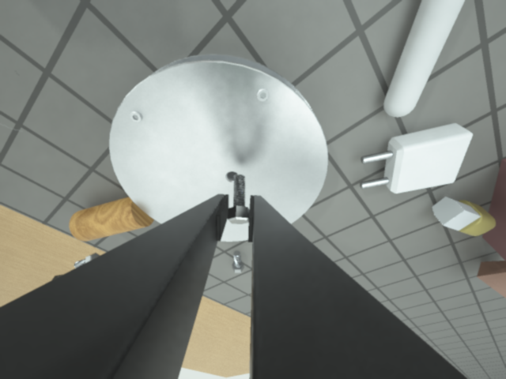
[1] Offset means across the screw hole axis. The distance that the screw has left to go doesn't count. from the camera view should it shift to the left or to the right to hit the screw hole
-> to the left
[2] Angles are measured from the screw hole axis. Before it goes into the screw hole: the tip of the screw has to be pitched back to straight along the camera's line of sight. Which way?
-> Away from the lens
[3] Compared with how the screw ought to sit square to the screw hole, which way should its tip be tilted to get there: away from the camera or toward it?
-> Away from the camera
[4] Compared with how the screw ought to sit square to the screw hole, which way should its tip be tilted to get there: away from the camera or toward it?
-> Away from the camera
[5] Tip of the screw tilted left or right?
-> Left
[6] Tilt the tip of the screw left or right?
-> Right
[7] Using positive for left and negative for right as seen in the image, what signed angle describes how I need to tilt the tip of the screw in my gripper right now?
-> -3°
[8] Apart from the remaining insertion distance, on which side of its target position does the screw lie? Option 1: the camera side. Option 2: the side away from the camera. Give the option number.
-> 1
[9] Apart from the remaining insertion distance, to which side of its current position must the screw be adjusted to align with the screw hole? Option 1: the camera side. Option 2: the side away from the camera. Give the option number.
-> 2
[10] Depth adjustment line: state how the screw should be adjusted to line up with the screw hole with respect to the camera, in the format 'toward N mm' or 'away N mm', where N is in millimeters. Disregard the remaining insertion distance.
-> away 6.4 mm
